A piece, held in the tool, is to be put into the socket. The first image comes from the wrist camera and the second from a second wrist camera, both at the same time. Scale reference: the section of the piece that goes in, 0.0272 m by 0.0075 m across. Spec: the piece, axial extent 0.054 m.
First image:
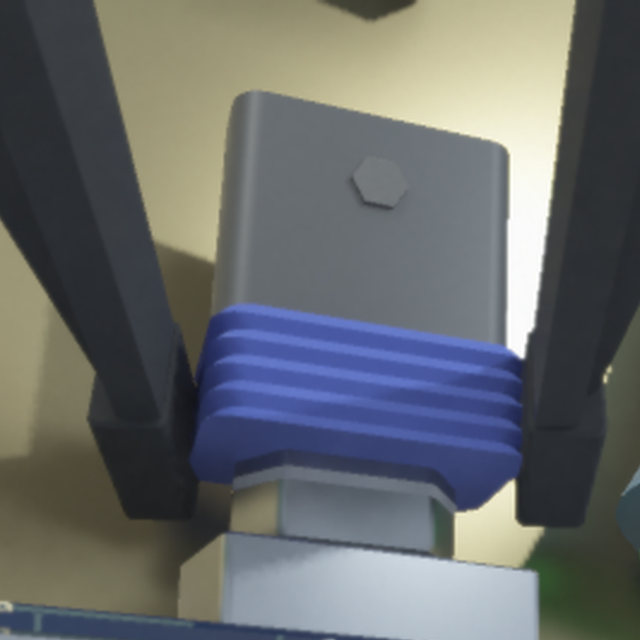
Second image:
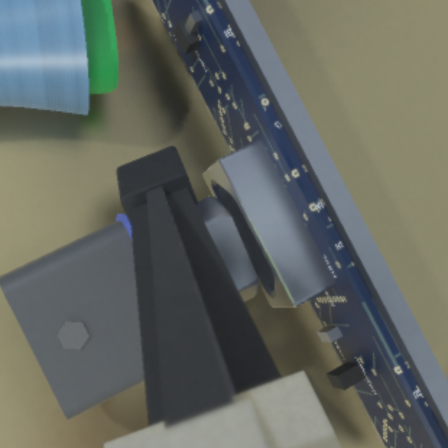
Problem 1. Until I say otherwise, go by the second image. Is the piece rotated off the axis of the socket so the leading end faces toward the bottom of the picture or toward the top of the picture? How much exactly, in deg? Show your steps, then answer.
Leading end at [239, 246]
50 mm back along its center line: [48, 340]
If it were straight, that would be at [51, 346]
The difference has a component of 6.8 px toward the top of the picture
At about 4.4 px/mm, that's 6.8 / 4.4 = 1.5 mm
Its back end leans asin(1.5 / 50) = 2° that way, so its leading end points toward the bottom of the picture
Final answer: down, 2 degrees

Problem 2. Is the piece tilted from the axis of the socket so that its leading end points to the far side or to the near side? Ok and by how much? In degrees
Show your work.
If it were straight, the piece would be seen about 74° from end-on
It's seen about 75° from end-on
Its back end leans 75 - 74 = 1° to the far side, so its leading end points to the near side
Final answer: near side, 1 degree

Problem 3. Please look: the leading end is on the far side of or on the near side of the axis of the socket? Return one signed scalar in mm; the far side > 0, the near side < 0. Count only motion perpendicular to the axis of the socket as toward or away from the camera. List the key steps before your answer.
The second image: leading end at [239, 246], socket at [246, 237]
The first image: leading end at [350, 550], socket at [361, 567]
Let g be the gap along the axis, d the offset away from the second image's camera, and s the offset downward in the second image
s ≈ 1.0 mm
In the second image it looks 2.2 mm out along the axis: 0.96 g + 0.28 d = 2.2
In the first image it looks 1.9 mm out along the axis: 0.97 g - 0.21 d + 0.1 s = 1.9
Solving: g = 2.0 mm, d = 0.9 mm
Final answer: 0.9

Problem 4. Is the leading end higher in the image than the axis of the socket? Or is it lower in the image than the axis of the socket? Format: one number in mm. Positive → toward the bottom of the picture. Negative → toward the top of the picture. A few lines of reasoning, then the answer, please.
Leading end at [239, 246], socket at [246, 237]
Gap along the axis ≈ 2.1 mm
Pushed straight in, it lands at [247, 242]
Its miss has a component of 4.4 px toward the bottom of the picture
Scale that way ≈ 4.21 px/mm
Offset = 4.4 / 4.21 = 1.0 mm
Final answer: 1.0

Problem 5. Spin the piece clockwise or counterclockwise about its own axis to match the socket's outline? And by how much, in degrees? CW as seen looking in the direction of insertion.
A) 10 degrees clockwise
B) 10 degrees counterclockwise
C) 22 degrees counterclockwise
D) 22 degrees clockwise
B
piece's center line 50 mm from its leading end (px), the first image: [368, 172]
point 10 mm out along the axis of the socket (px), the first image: [363, 484]
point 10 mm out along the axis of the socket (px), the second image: [209, 257]
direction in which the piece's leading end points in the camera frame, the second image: [0.89, -0.44, 0.14]
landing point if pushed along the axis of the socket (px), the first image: [349, 568]

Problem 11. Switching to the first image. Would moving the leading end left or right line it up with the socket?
right

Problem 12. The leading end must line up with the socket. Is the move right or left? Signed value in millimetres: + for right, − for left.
1.3
